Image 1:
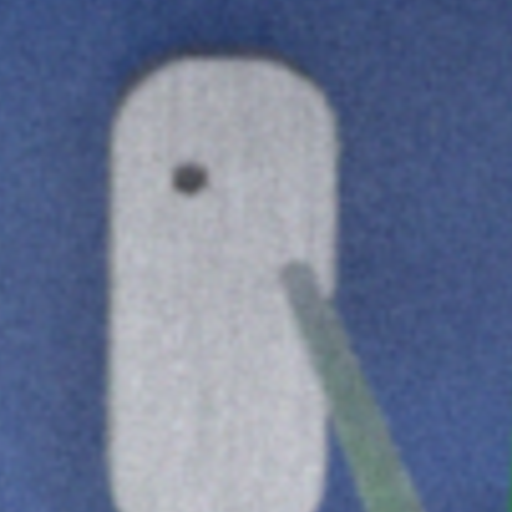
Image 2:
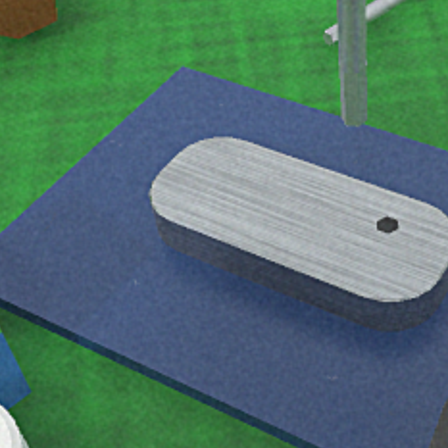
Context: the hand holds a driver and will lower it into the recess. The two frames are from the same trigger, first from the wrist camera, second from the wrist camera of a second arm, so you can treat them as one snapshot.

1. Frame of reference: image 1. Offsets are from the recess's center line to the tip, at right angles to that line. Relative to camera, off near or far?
Far
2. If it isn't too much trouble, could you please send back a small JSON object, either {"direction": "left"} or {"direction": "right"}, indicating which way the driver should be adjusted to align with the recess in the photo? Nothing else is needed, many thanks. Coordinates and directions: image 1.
{"direction": "left"}
